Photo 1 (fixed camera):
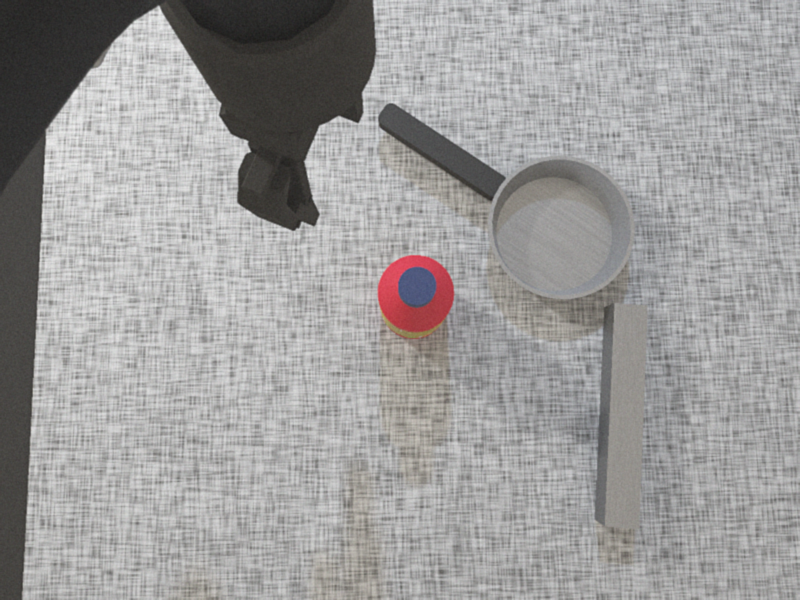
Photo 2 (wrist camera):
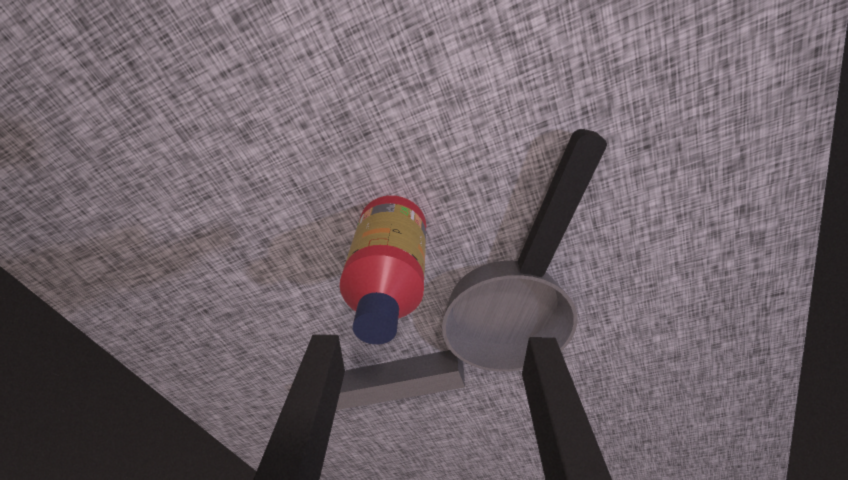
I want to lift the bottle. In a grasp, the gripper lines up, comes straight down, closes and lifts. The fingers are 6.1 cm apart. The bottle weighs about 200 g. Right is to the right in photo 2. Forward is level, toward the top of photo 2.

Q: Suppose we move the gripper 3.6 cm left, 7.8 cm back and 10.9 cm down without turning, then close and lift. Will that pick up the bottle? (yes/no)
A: yes

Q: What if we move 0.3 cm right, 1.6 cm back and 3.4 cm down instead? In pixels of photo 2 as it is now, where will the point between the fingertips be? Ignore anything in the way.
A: [440, 317]

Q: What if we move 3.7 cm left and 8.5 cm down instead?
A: [361, 223]
